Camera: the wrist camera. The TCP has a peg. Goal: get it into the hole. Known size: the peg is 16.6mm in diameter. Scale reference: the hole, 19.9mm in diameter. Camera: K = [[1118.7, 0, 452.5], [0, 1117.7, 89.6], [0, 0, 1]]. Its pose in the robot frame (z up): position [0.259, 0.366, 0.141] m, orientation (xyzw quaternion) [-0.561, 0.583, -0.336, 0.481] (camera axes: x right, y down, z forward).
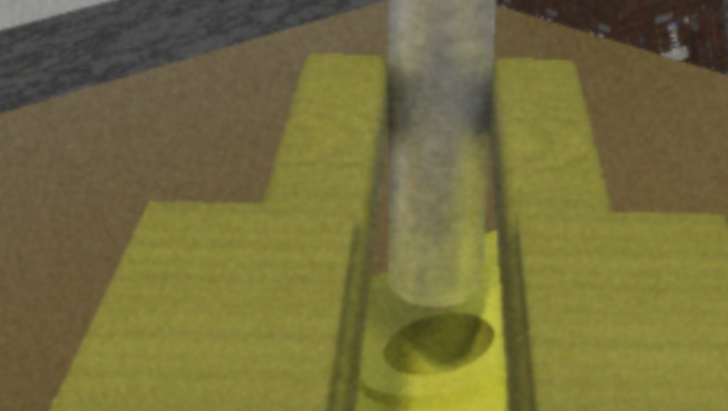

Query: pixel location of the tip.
[435, 283]

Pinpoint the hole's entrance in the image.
[439, 342]

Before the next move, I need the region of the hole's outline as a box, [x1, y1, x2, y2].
[383, 312, 494, 375]

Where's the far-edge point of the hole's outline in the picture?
[433, 315]

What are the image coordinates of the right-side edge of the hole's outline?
[493, 330]

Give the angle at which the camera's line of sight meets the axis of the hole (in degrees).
60

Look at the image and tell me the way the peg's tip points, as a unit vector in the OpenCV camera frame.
[-0.03, 0.90, 0.43]

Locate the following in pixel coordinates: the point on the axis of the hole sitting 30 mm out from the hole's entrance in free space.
[405, 188]

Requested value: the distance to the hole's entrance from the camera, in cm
20.2 cm

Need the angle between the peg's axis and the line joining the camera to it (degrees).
55

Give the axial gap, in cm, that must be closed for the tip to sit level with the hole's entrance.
1.05 cm

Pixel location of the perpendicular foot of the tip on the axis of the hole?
[427, 290]

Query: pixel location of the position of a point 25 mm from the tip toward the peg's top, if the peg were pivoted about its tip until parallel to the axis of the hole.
[407, 153]

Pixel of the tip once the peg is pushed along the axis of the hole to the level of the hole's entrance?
[446, 335]

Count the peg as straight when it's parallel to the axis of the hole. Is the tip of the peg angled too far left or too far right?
Too far left

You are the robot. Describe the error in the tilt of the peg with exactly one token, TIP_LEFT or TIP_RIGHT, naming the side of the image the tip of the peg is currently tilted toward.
TIP_LEFT

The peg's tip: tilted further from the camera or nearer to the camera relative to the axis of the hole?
further

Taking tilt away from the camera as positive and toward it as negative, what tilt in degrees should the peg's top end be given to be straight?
+8°

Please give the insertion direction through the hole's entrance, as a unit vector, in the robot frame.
[0.00, 0.00, -1.00]

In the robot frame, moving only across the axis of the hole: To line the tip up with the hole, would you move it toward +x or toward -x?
-x

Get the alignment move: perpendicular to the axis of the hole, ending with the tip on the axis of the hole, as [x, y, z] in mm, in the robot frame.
[-2.2, 1.1, 0.0]

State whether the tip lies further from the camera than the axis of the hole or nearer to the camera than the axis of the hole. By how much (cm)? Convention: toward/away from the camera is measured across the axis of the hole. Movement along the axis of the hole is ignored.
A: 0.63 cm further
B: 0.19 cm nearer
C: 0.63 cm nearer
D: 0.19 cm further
D

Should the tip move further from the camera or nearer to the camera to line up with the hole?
nearer

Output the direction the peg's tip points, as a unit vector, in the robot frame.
[0.10, 0.22, -0.97]

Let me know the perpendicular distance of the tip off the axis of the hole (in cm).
0.24
